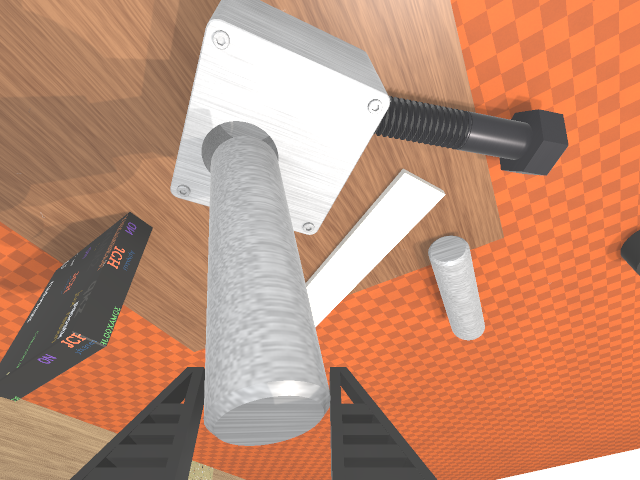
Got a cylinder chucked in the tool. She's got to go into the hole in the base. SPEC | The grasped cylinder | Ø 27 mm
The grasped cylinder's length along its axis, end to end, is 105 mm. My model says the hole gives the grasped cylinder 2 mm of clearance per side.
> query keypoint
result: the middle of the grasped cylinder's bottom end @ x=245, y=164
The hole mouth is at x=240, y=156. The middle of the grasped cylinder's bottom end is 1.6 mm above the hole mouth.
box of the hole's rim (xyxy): [201, 121, 278, 188]
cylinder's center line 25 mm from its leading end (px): x=248, y=200
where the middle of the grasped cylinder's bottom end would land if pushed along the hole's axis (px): x=245, y=162
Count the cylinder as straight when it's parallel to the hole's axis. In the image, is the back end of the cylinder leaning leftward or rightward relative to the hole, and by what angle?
Rightward, 7.0°
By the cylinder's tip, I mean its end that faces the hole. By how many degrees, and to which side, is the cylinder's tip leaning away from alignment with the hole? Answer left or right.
7.0 degrees, left
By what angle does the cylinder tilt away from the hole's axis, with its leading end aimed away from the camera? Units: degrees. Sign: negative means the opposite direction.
2.2
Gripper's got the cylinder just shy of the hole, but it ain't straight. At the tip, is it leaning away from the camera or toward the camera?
Away
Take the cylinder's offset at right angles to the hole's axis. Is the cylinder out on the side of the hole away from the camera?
Yes
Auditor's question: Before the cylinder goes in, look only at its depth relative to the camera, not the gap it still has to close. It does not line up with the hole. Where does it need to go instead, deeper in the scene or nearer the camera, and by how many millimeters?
Nearer the camera, 2 mm
